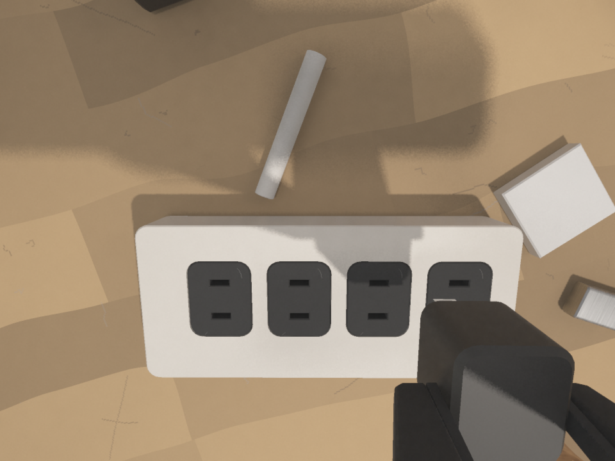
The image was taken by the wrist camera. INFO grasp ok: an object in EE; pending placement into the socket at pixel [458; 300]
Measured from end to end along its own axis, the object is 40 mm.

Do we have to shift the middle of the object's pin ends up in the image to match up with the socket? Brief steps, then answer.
Tip at (441, 321), socket at (458, 300)
Gap along the axis ≈ 24.5 mm
Pushed straight in, it lands at (418, 292)
Its miss has a component of 8.1 px up in the image
Scale that way ≈ 2.63 px/mm
Offset = 8.1 / 2.63 = 3.1 mm
Answer: no
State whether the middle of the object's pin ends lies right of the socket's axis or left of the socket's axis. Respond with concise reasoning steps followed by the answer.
Tip at (441, 321), socket at (458, 300)
Gap along the axis ≈ 24.5 mm
Pushed straight in, it lands at (418, 292)
Its miss has a component of 40.5 px left
Scale that way ≈ 2.78 px/mm
Offset = 40.5 / 2.78 = 14.6 mm
Answer: left
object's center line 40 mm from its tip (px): (512, 410)
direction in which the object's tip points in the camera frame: [0.02, -0.18, 0.98]
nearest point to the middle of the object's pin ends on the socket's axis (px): (490, 331)
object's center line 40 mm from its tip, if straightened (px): (515, 413)
